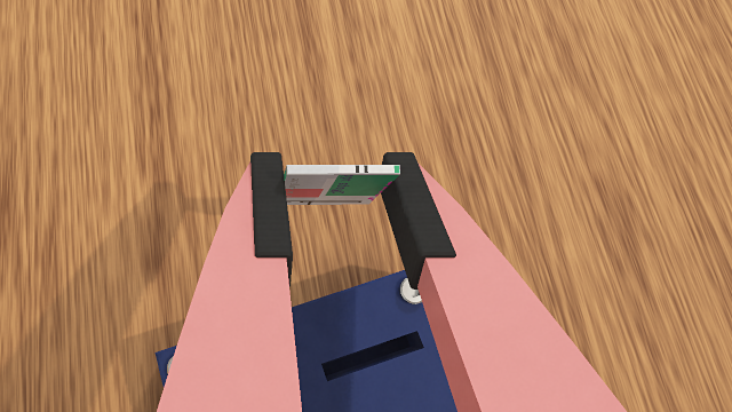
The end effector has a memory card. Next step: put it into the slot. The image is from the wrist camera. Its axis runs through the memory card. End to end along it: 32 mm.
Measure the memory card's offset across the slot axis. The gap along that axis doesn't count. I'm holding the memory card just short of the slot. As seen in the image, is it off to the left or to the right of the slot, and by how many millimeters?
To the left, 11.6 mm

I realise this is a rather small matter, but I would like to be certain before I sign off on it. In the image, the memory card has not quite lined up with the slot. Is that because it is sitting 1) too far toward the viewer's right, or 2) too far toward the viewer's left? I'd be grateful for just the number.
2

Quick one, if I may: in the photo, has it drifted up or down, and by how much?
Up, 38.1 mm

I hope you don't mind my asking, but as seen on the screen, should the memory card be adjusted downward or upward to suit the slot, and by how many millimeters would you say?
Downward, 38.1 mm

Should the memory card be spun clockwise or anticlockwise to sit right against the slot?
anticlockwise
